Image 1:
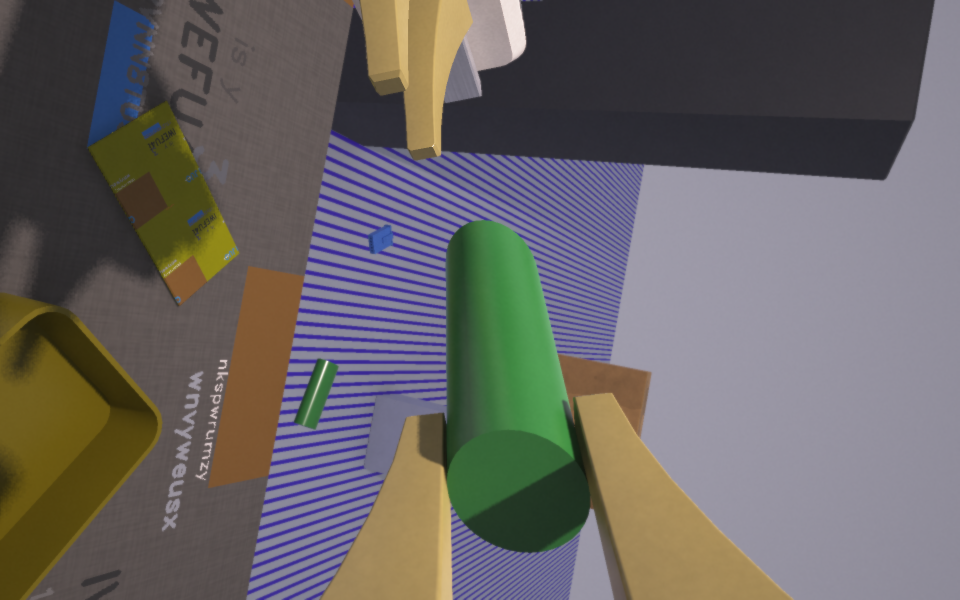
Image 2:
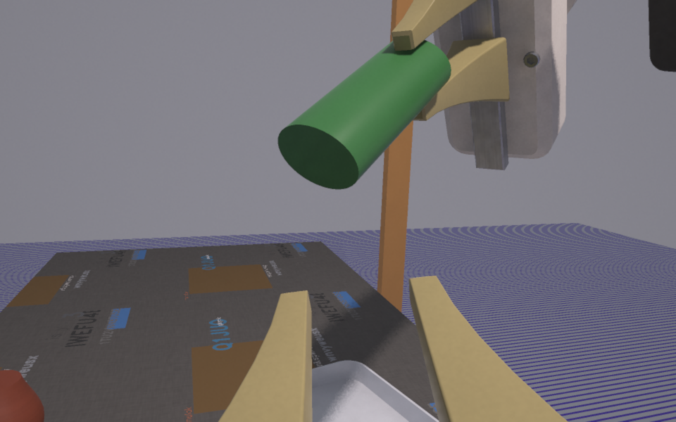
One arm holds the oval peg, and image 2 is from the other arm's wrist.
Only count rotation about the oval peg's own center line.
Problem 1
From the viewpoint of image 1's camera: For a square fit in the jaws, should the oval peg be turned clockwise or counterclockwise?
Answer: clockwise
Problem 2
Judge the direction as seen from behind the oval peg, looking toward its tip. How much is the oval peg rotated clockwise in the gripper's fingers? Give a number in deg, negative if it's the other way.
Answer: -17
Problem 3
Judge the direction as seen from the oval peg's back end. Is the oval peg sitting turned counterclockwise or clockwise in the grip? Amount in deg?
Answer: 17° counterclockwise
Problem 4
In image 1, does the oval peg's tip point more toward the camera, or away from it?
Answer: away
